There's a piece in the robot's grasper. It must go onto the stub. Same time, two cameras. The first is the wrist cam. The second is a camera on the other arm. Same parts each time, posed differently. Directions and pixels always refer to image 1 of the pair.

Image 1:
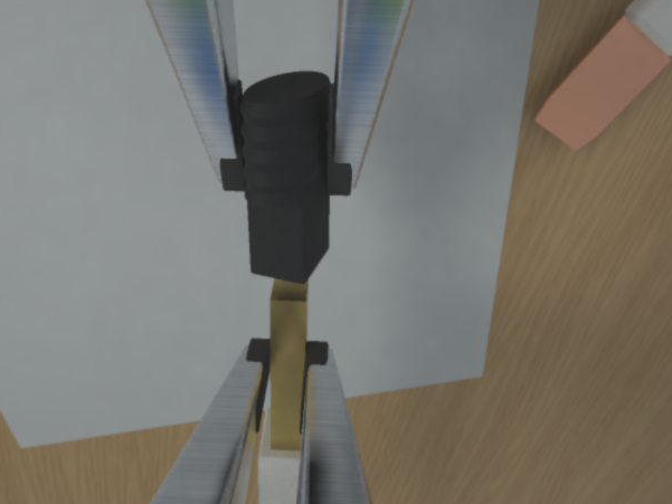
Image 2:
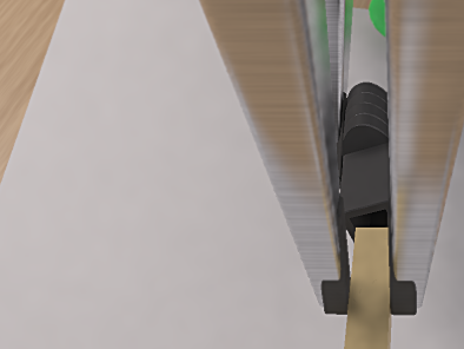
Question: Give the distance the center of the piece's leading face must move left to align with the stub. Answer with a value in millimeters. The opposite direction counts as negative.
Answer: 0

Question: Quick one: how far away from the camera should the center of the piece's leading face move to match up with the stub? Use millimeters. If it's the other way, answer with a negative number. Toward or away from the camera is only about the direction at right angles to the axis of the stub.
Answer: -2

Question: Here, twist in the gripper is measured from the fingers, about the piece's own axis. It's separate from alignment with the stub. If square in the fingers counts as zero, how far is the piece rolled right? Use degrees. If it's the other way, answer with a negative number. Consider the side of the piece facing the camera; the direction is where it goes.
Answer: -18

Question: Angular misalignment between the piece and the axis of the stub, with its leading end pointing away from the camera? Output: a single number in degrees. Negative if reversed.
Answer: +1
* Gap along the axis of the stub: 7 mm

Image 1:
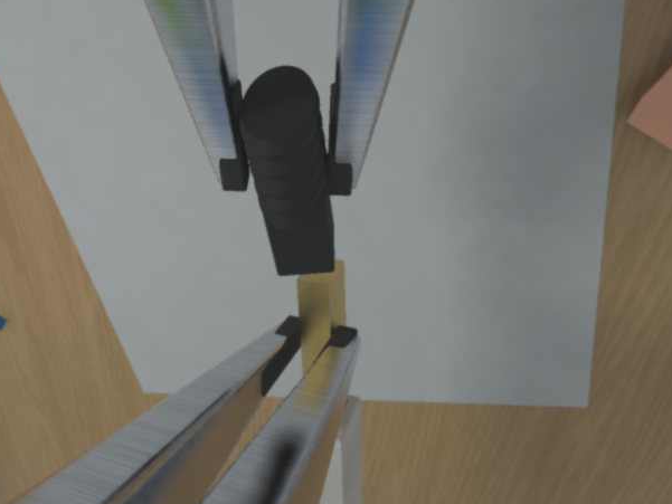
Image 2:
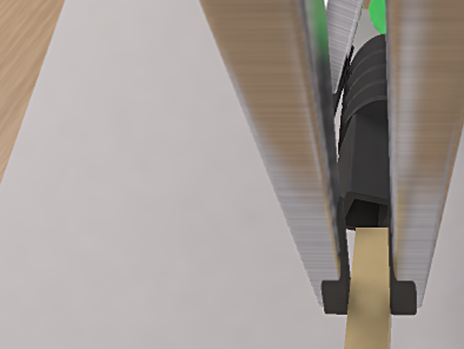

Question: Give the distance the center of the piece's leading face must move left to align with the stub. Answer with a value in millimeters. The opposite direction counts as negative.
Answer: -4

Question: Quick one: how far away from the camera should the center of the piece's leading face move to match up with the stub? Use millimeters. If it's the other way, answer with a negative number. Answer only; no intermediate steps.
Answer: +2

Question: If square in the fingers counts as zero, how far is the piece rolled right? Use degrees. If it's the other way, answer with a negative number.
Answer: +2

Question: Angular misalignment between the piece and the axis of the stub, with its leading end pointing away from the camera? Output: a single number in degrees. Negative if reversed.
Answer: +17
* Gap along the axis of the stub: 8 mm

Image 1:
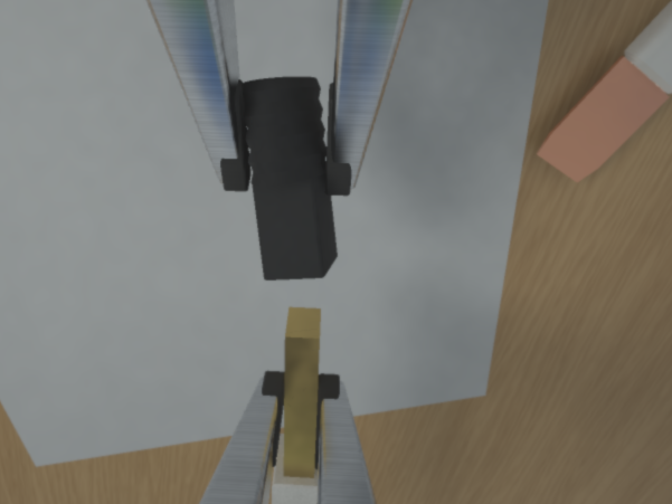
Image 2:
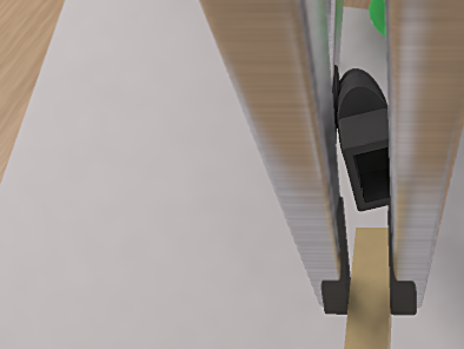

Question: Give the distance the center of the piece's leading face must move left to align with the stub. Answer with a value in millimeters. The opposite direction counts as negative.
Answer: -1

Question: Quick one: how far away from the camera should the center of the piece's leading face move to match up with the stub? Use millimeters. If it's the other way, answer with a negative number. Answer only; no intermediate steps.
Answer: +6

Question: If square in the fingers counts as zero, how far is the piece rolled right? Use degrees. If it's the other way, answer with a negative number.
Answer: -11

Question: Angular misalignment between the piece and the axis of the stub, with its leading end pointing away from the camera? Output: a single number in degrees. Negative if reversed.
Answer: -16
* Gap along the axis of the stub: 21 mm
